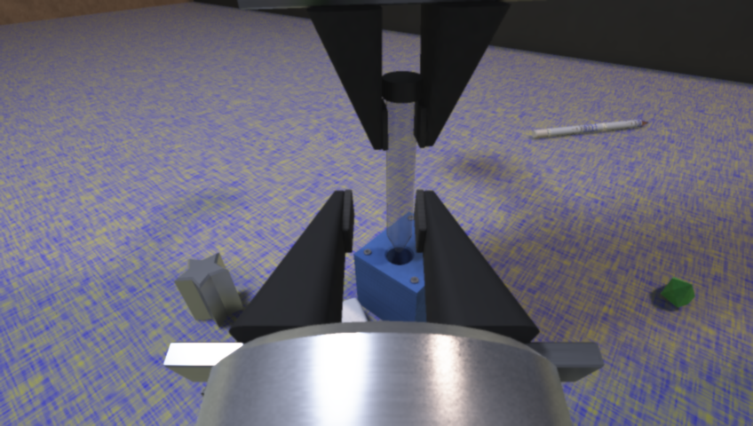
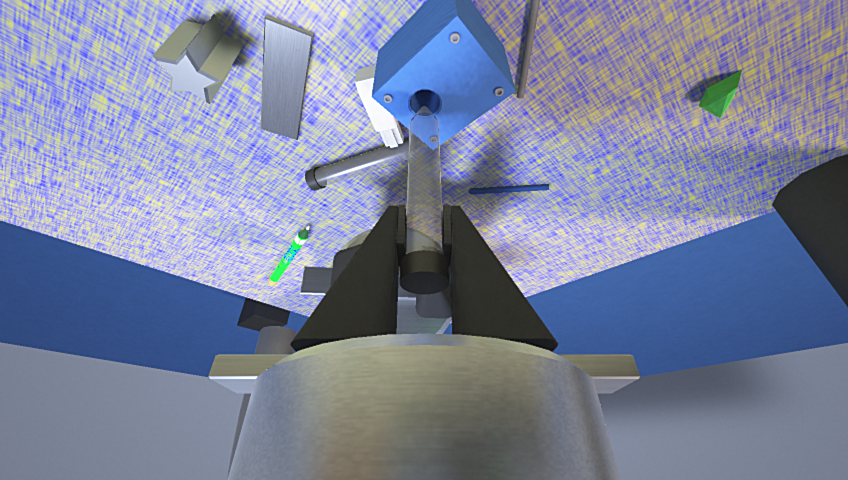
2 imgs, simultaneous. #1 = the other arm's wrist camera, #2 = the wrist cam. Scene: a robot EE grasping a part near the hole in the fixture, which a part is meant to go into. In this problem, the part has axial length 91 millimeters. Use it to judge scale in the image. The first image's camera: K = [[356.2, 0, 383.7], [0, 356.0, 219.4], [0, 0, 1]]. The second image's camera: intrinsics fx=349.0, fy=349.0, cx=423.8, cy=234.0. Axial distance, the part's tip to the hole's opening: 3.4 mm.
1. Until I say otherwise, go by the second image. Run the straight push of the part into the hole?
Yes. It's lined up and straight, so push it straight in.
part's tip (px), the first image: (399, 250)
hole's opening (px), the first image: (399, 254)
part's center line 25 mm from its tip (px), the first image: (399, 213)
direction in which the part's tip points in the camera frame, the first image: [0.01, 0.79, 0.62]
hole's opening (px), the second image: (424, 104)
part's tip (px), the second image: (424, 109)
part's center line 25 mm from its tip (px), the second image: (424, 144)
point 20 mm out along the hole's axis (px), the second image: (425, 131)
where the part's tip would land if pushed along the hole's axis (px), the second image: (424, 104)
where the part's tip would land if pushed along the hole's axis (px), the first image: (398, 254)
